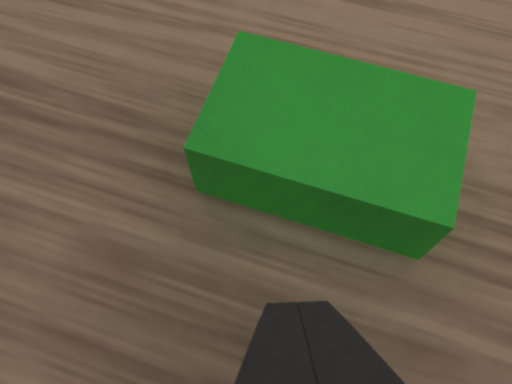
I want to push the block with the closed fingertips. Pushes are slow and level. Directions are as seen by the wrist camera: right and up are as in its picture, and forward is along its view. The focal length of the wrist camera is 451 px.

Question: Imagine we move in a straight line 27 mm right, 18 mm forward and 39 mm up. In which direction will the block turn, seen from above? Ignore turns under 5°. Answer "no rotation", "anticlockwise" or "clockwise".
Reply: anticlockwise
